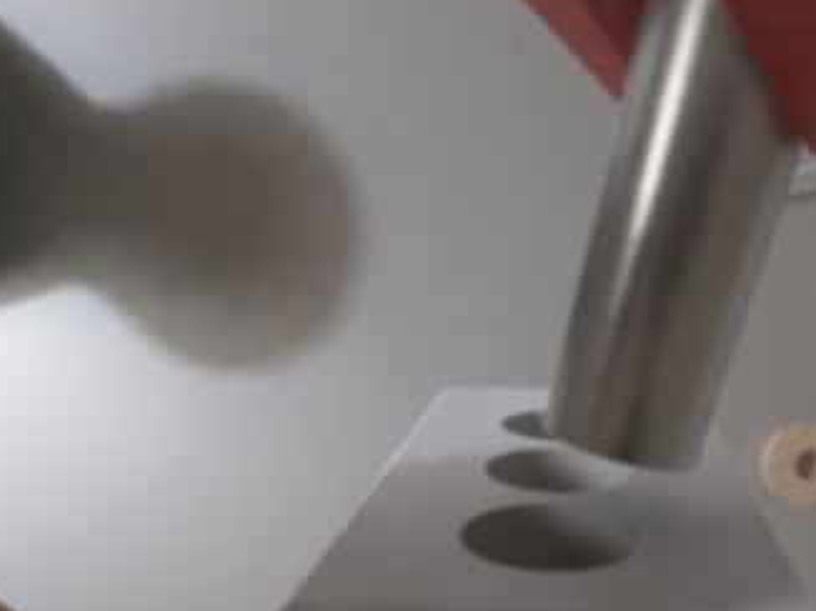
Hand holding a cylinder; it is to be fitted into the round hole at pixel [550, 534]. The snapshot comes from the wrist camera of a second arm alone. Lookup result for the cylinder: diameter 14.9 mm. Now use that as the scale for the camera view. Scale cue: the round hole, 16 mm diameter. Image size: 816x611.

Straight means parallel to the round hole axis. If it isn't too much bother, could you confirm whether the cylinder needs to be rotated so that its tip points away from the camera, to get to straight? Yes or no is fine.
Yes
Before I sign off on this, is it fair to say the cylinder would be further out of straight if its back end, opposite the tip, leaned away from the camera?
Yes
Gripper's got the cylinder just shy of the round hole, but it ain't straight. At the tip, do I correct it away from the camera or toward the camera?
Away
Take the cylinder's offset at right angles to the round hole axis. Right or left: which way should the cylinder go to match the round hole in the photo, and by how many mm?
Left, 5.9 mm
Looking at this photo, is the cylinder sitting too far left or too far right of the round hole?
It's sitting too far right.
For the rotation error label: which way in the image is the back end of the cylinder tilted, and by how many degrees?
Right, 12.0°
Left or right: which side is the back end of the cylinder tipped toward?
Right
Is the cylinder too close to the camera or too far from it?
Too far
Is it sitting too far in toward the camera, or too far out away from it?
Too far out away from it
